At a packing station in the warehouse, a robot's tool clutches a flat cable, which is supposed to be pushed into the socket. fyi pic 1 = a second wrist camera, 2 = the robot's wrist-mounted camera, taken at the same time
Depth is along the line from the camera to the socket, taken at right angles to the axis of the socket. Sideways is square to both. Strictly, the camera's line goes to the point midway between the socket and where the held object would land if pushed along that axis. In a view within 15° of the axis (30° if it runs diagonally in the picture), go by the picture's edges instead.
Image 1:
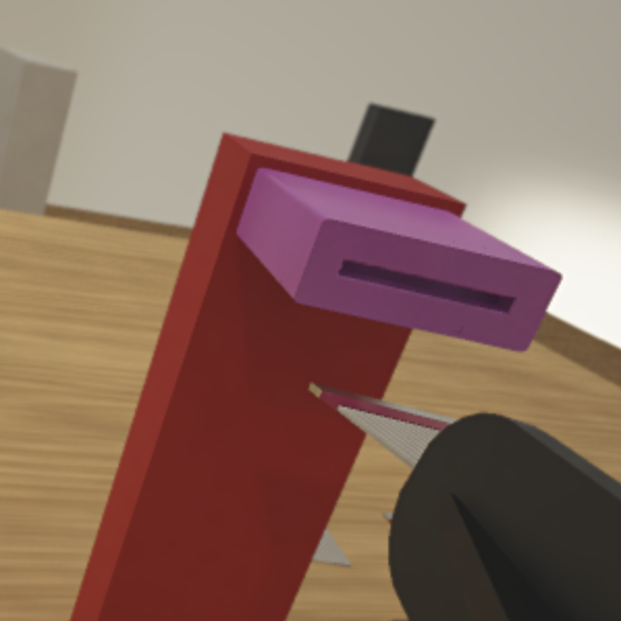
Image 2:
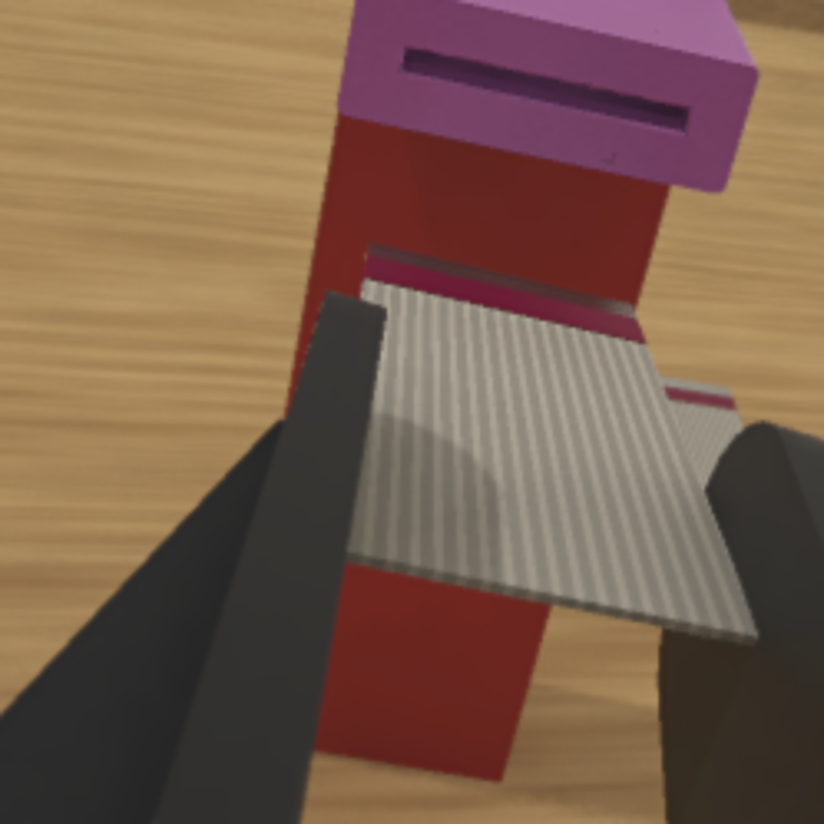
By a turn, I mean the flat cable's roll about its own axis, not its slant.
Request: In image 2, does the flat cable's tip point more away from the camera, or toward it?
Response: away
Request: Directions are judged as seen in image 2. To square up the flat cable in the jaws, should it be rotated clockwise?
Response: yes
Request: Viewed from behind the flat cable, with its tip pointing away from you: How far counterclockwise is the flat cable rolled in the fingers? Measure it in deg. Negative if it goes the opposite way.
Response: 3.4
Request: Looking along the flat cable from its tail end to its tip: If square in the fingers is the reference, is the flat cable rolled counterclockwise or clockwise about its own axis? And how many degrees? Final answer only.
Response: counterclockwise, 3.4°
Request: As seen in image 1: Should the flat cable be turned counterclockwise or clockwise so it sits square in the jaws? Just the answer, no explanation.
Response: clockwise
